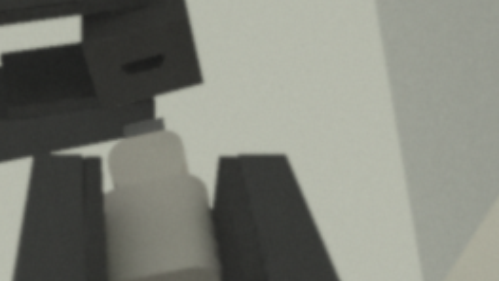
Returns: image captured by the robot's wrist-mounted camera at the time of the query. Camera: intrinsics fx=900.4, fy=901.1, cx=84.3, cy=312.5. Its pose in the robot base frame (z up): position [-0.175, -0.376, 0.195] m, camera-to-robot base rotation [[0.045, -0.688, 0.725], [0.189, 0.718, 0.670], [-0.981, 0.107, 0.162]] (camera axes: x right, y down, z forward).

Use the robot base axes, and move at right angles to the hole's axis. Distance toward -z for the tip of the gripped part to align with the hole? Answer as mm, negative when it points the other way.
1
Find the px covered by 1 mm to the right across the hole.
6.2
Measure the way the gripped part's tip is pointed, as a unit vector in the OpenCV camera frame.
[-0.01, -0.68, 0.73]
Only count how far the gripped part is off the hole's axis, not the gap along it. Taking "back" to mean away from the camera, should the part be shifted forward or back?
forward
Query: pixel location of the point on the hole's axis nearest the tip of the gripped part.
(147, 92)
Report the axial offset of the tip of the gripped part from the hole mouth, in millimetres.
9 mm
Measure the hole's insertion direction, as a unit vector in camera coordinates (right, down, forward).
[-0.01, -0.68, 0.73]
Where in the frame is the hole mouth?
(143, 65)
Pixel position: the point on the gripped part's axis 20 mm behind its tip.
(152, 198)
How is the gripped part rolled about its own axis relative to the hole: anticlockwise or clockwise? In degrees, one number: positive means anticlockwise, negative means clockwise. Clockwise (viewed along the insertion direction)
-2
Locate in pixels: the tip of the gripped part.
(144, 124)
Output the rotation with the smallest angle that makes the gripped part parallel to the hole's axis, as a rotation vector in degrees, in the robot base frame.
[0, 0, 0]
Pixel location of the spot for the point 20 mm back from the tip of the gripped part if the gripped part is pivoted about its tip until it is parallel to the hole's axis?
(152, 198)
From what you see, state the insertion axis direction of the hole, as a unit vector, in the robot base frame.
[1.00, 0.00, 0.06]
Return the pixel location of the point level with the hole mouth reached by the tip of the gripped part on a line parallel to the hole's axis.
(141, 96)
